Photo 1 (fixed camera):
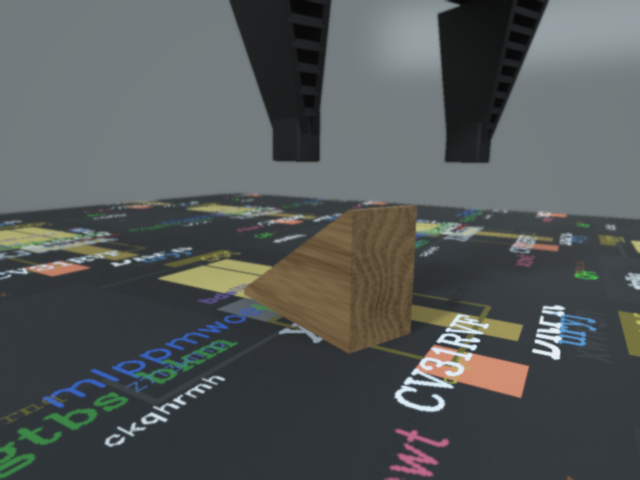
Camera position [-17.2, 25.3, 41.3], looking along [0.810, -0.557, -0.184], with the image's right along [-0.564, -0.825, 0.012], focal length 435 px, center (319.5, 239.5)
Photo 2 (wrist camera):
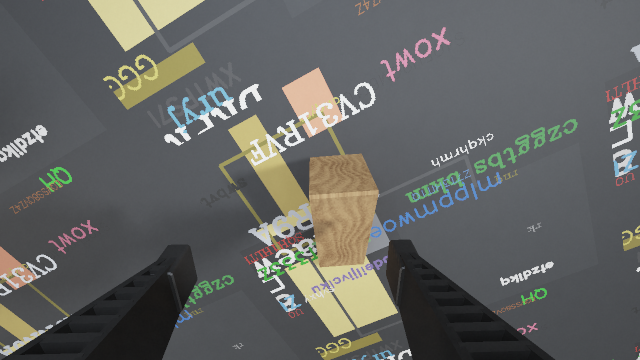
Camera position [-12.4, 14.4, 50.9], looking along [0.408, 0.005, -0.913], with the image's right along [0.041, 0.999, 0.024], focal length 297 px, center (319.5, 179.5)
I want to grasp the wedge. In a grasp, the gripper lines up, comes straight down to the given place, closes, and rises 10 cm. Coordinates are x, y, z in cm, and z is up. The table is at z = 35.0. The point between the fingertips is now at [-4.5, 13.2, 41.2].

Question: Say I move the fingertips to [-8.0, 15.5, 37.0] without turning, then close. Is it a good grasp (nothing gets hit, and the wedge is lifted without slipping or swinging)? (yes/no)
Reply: no

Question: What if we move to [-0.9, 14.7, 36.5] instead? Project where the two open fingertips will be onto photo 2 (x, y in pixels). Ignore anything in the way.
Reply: [260, 259] and [391, 256]
